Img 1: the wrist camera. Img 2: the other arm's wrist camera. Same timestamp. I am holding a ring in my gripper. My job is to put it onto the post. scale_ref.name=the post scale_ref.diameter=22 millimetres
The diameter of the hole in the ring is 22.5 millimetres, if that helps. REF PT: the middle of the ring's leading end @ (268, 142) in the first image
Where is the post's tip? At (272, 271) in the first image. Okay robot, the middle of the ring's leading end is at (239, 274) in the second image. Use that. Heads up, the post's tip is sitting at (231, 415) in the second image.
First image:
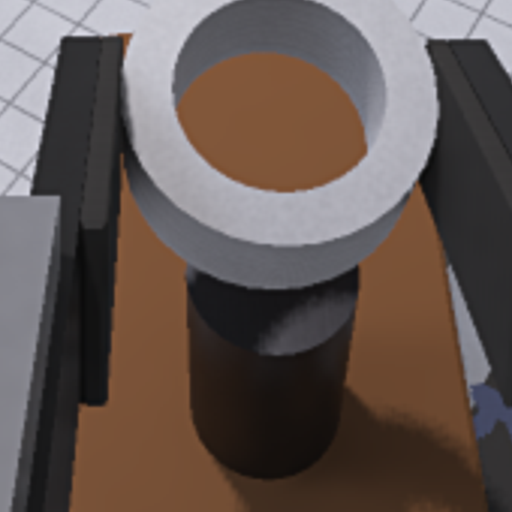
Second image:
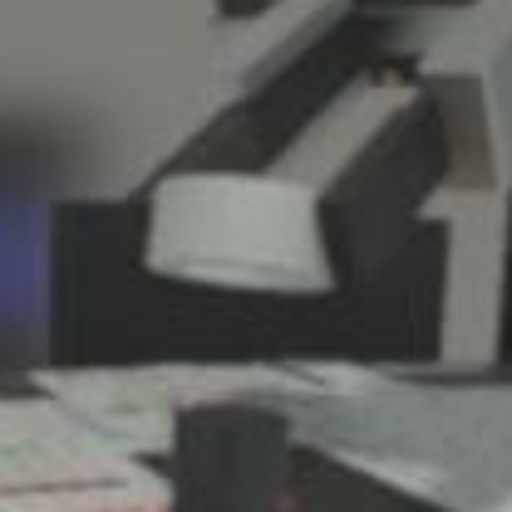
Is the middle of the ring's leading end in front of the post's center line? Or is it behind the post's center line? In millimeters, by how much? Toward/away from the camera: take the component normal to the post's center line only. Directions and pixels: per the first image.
behind, 1.2 mm

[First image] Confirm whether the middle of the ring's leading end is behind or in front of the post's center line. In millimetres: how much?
behind, 1.2 mm

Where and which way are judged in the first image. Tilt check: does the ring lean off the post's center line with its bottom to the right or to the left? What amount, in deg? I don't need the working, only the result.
left, 3.7°

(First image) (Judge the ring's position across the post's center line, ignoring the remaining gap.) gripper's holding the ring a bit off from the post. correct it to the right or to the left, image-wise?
to the right

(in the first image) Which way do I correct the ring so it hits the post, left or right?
right

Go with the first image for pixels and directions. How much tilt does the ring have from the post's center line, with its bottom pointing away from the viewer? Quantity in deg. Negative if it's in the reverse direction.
11.4

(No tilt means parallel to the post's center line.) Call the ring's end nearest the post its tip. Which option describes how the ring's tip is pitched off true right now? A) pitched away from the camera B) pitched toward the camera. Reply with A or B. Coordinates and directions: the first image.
A

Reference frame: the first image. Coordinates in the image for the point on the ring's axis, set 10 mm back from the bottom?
(275, 106)

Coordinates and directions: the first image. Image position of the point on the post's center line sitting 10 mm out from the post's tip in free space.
(275, 229)

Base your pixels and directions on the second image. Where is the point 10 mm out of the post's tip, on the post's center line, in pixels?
(233, 363)

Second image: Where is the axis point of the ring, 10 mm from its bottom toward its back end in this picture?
(245, 221)

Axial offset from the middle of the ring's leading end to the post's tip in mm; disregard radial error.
26.7 mm

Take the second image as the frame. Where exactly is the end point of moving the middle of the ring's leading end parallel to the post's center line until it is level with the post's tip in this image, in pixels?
(232, 417)

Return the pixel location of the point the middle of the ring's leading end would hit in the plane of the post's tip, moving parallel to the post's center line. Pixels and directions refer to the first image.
(262, 261)

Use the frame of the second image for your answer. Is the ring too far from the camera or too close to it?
Too close to the camera, by 1.8 mm.
